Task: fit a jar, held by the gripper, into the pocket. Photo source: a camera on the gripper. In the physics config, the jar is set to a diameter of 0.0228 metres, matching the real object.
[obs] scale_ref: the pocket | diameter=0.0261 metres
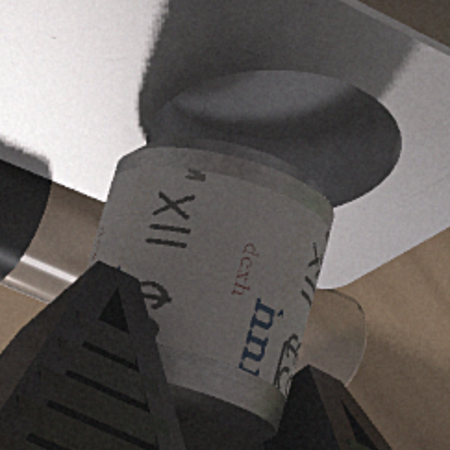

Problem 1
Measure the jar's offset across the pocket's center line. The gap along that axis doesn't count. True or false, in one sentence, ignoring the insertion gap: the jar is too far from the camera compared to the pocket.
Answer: False, it is not too far from the camera.
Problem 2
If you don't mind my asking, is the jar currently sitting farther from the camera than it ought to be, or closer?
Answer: closer
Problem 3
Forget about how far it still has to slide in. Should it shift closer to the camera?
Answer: No
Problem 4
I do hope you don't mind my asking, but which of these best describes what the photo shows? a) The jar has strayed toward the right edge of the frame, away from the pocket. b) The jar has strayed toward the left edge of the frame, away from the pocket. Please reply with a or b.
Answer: b
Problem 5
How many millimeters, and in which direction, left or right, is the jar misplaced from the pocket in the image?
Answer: 4.2 mm, left
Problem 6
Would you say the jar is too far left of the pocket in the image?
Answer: Yes
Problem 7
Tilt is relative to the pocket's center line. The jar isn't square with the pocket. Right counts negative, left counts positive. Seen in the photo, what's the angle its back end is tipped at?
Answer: 11.3°
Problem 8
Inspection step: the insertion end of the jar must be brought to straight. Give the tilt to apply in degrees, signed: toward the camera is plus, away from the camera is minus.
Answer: -14.3°
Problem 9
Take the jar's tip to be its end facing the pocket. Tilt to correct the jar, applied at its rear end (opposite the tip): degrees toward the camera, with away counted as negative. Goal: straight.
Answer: 14.3°
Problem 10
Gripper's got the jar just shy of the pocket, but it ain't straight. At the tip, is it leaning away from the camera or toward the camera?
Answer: Toward
